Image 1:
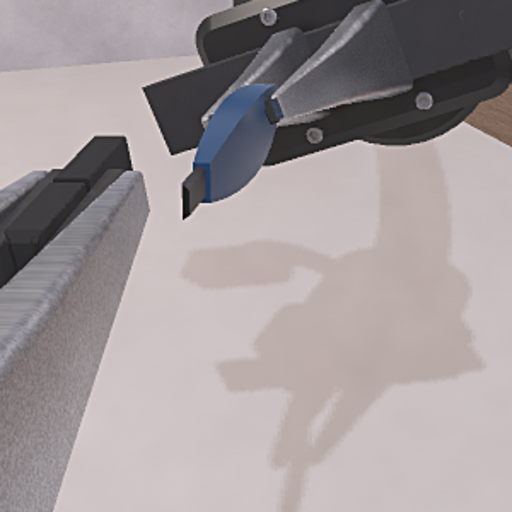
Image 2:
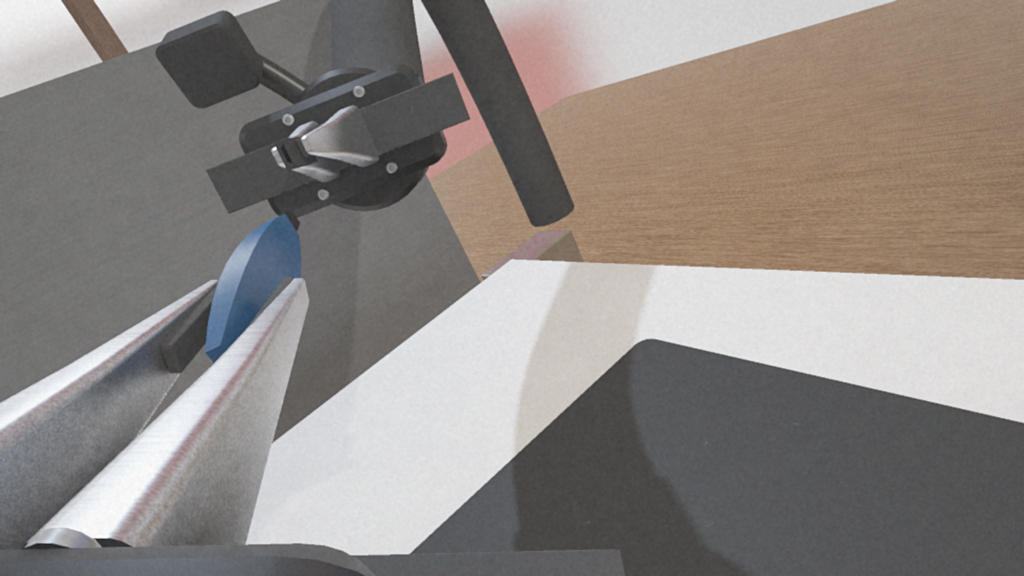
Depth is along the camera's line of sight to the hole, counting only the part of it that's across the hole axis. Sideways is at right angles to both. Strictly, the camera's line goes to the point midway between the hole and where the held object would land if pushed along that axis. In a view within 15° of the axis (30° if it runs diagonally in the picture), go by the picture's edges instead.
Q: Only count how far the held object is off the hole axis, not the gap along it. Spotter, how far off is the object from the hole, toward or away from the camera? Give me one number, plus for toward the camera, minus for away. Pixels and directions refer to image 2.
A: +2.7 mm
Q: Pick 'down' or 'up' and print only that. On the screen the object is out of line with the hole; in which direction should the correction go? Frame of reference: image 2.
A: up
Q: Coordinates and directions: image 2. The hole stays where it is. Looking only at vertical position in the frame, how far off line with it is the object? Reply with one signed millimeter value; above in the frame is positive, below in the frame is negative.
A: -17.2 mm
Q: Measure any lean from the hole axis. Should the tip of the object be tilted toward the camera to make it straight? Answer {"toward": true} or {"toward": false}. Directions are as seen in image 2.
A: {"toward": true}
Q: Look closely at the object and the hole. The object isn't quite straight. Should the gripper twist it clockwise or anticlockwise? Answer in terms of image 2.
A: clockwise
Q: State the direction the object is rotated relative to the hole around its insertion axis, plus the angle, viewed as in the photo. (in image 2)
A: counterclockwise, 4°
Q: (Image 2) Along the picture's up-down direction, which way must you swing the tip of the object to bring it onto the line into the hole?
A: Downward
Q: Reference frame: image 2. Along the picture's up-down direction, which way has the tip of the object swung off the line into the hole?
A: Upward
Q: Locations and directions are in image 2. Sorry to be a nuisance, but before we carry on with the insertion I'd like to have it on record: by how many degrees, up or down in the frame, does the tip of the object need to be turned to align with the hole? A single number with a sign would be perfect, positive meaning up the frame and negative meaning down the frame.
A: -11°
